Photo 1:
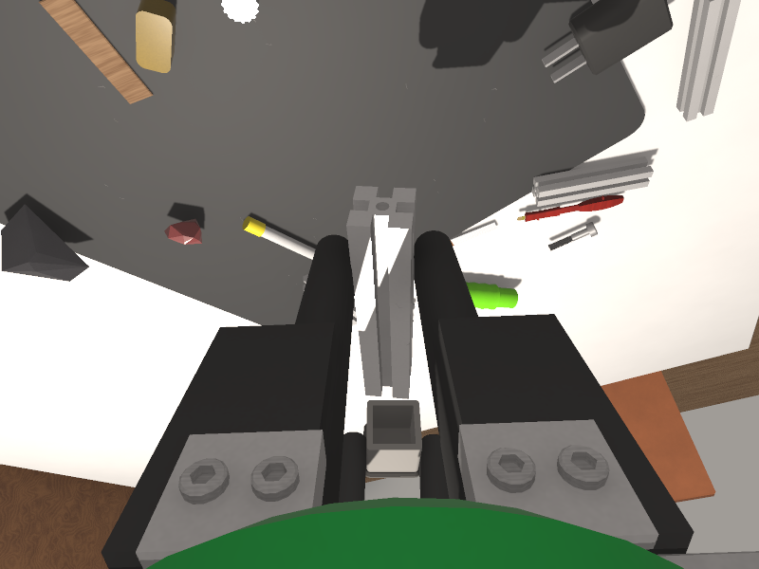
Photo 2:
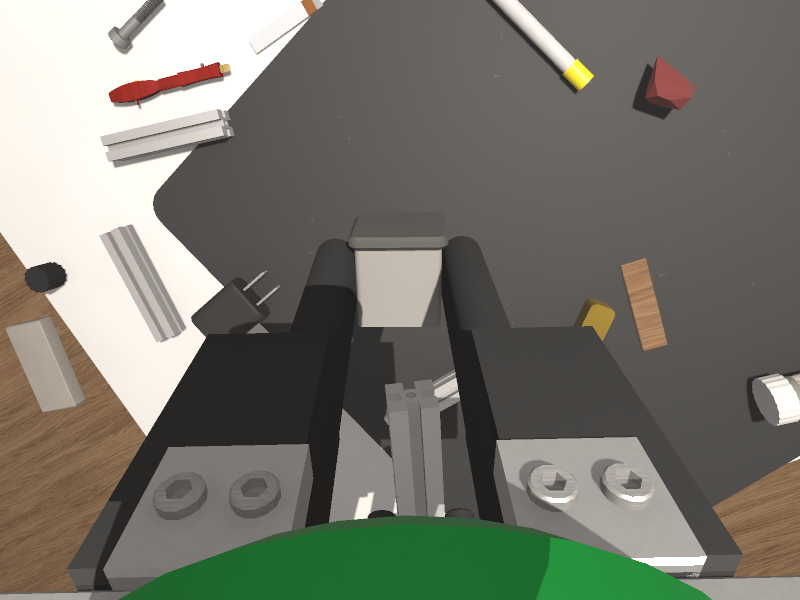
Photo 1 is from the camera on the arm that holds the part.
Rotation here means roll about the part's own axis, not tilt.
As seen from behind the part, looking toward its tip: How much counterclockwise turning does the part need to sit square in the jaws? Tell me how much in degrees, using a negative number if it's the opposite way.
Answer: 8

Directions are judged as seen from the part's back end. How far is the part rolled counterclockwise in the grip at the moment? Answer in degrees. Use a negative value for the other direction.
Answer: -8

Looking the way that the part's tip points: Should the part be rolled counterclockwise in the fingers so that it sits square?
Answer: yes
